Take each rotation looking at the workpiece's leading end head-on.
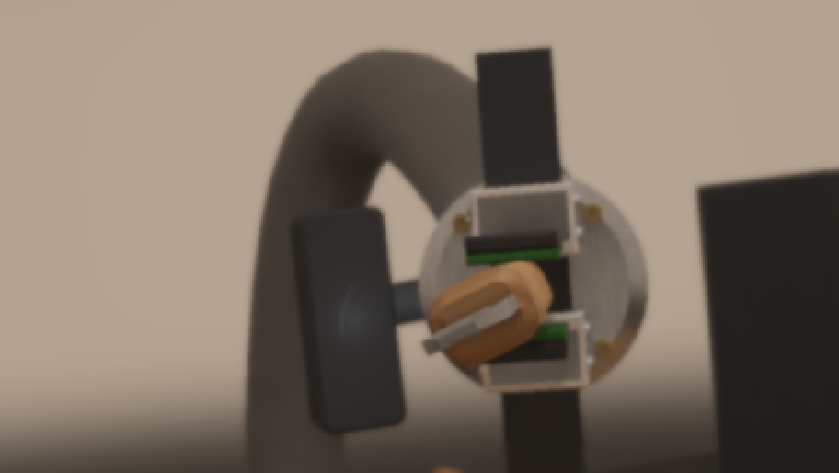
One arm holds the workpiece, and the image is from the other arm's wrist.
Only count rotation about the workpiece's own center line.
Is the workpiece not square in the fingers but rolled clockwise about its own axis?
No
